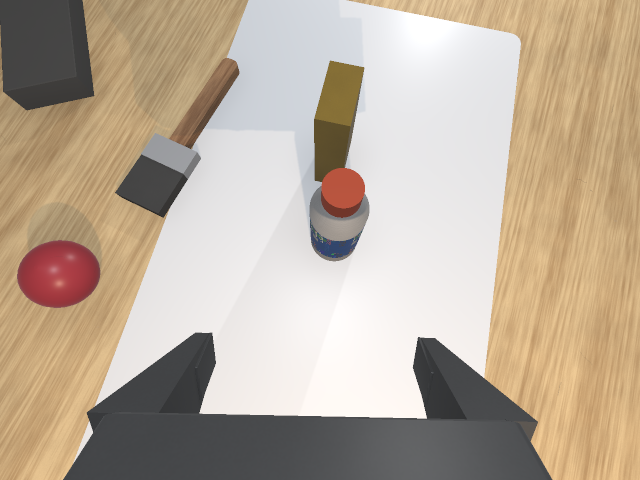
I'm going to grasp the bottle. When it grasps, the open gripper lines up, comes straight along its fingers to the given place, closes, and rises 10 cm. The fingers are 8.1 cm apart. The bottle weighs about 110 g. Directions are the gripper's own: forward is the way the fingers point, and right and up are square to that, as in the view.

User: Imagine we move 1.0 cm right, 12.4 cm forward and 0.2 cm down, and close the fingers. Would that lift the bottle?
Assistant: No
